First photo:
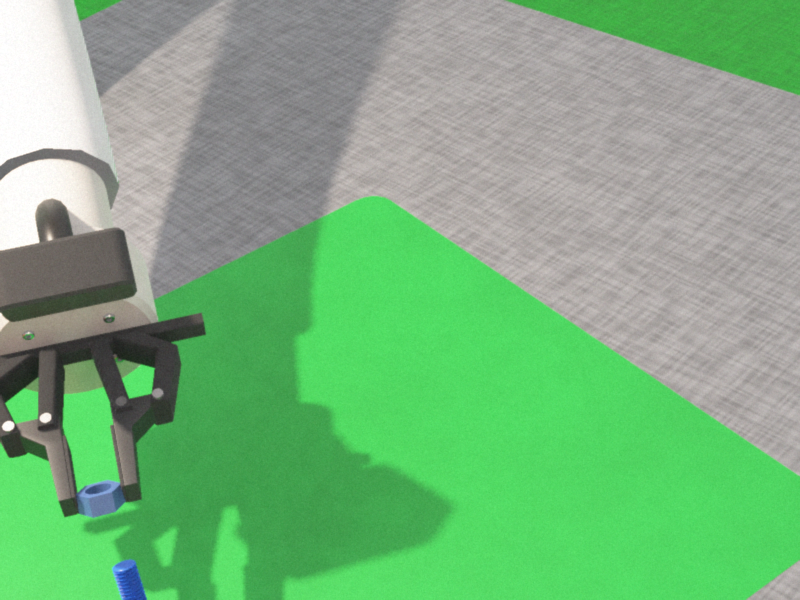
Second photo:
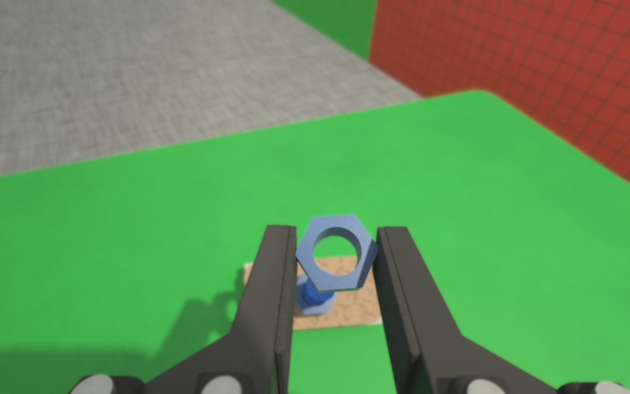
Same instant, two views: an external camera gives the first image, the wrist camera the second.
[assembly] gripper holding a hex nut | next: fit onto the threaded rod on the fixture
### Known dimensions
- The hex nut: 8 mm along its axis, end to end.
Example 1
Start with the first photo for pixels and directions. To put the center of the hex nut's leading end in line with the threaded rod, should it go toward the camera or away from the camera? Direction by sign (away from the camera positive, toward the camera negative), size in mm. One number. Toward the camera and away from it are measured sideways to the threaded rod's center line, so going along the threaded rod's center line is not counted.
3.9

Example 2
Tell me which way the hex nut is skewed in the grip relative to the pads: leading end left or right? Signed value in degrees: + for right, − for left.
0

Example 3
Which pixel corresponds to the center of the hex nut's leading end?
(102, 508)

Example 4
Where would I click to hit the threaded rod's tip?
(123, 565)

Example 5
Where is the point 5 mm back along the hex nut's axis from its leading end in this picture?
(100, 497)

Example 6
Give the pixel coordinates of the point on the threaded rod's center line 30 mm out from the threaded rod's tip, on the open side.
(102, 498)

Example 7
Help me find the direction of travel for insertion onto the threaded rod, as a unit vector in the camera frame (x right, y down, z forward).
[0.23, 0.94, 0.25]

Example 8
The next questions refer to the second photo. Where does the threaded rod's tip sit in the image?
(321, 285)

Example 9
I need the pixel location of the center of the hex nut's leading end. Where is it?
(334, 257)

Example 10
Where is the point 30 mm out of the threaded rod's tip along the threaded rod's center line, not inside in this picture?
(333, 272)

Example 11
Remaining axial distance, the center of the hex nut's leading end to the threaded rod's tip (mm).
27.1 mm

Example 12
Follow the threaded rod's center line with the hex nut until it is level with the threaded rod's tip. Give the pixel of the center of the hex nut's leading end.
(323, 272)

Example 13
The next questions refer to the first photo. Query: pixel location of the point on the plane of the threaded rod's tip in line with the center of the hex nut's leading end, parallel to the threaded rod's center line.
(122, 569)

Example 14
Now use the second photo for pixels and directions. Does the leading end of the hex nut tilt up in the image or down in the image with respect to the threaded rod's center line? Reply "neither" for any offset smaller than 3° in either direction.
neither

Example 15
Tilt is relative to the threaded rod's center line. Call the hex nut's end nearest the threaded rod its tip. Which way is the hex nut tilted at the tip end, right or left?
Right

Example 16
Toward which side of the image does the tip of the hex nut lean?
Right
